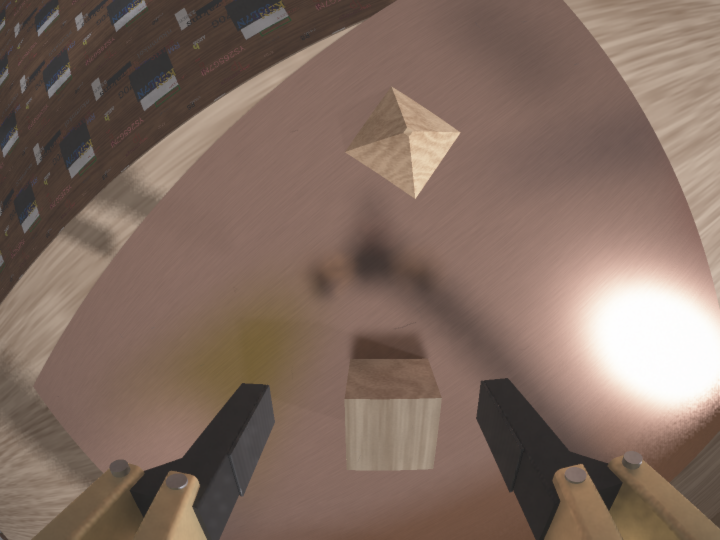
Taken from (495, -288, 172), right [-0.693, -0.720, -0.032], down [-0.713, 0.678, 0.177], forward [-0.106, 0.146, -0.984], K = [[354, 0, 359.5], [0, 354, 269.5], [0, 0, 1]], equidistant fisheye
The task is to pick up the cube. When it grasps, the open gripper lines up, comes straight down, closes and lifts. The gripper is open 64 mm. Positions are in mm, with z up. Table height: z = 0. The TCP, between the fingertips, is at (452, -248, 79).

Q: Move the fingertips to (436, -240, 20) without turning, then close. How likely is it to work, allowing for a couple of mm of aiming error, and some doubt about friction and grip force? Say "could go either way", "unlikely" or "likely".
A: could go either way

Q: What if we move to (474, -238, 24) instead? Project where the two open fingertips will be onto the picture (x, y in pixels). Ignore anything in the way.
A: (253, 320) and (395, 319)

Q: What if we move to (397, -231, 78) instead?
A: (354, 513) and (516, 499)

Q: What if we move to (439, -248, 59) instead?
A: (311, 398) and (483, 392)

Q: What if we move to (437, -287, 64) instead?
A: (394, 342) and (569, 331)

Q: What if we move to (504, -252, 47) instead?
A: (206, 260) and (372, 255)

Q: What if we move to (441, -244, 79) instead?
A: (289, 431) and (486, 426)

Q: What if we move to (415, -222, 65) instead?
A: (310, 477) and (468, 473)

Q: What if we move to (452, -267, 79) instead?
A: (312, 369) and (524, 360)
